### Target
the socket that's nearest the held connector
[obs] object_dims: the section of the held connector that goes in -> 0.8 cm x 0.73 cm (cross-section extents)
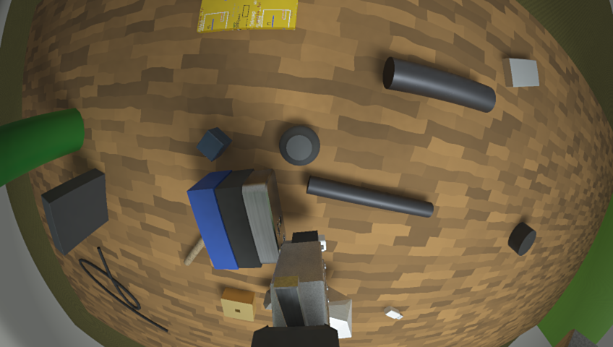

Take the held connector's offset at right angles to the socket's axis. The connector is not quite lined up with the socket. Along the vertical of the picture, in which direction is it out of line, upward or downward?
Upward
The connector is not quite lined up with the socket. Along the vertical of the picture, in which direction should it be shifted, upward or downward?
Downward
